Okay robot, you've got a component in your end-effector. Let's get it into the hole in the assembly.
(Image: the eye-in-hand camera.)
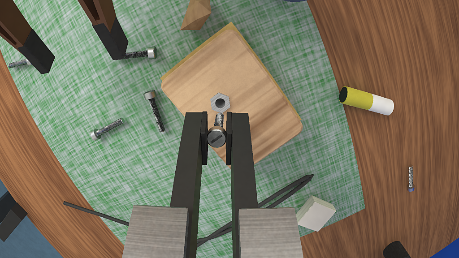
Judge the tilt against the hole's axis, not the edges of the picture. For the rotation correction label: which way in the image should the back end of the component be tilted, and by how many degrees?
Right, 2°

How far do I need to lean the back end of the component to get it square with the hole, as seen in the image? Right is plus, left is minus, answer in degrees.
2°

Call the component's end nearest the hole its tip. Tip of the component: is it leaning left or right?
Right.

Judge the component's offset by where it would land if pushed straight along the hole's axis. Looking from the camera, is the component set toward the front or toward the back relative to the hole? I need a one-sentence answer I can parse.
It is set toward the back.
